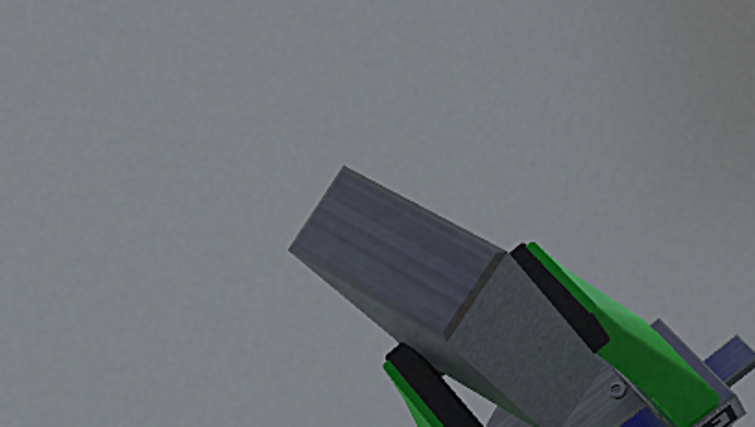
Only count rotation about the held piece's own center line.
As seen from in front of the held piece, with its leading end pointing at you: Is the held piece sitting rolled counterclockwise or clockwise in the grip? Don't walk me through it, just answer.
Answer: counterclockwise
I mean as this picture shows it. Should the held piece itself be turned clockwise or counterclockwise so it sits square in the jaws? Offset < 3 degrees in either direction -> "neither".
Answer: clockwise
